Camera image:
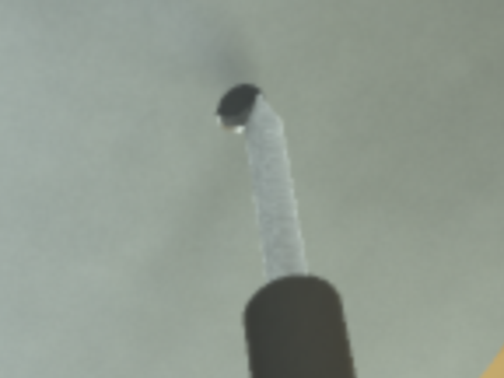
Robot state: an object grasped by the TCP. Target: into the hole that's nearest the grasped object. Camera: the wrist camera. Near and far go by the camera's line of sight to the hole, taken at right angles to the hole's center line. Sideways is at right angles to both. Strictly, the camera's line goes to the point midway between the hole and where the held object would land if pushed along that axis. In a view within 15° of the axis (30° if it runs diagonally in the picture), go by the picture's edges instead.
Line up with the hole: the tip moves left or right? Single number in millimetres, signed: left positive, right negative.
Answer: +2.5
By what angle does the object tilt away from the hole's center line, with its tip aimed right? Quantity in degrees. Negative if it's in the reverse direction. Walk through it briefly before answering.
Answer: Tip at (258, 97)
30 mm back along its center line: (283, 254)
If it were straight, that would be at (346, 249)
The difference has a component of 57.3 px left
At about 9.64 px/mm, that's 57.3 / 9.64 = 5.9 mm
Its back end leans asin(5.9 / 30) = 11° that way, so its tip points right
Answer: +11
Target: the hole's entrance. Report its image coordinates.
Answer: (240, 107)
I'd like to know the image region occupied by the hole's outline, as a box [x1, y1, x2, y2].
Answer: [218, 85, 262, 129]
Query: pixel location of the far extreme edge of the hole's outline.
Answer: (249, 124)
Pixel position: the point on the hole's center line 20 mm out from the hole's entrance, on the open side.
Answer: (294, 204)
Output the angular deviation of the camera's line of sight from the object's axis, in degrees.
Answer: 32
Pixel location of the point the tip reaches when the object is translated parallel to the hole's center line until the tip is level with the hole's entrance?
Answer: (255, 92)
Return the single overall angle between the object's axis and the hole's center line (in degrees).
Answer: 14
